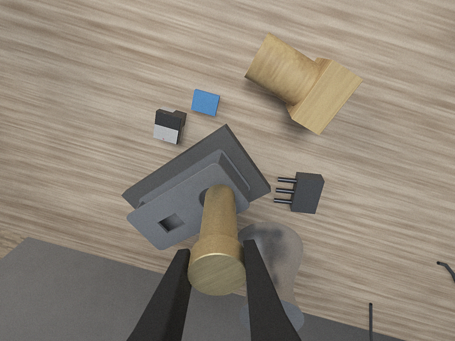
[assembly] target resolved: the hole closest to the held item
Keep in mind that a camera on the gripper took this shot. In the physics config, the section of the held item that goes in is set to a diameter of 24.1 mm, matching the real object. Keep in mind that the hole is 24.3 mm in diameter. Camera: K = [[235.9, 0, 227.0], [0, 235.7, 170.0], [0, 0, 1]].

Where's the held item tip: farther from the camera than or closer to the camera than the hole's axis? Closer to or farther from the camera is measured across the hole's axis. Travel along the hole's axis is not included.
Closer

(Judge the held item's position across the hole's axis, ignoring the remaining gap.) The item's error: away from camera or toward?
Toward the camera.

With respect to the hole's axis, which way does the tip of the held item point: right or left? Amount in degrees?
Left, 6°

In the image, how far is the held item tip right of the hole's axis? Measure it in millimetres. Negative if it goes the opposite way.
4

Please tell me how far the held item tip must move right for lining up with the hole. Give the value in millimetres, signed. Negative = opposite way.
-4

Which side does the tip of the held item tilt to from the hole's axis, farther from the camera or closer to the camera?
Farther

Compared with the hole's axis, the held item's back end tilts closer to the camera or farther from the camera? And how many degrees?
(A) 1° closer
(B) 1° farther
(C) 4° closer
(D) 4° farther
C

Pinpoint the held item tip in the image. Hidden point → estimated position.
(220, 196)

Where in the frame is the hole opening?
(213, 200)

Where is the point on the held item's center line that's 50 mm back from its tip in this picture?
(218, 238)

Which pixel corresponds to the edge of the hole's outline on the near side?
(216, 189)

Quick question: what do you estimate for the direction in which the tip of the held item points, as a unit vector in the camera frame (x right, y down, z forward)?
[-0.01, -0.44, 0.90]

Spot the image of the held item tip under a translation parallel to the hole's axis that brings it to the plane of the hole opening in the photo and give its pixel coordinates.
(220, 194)
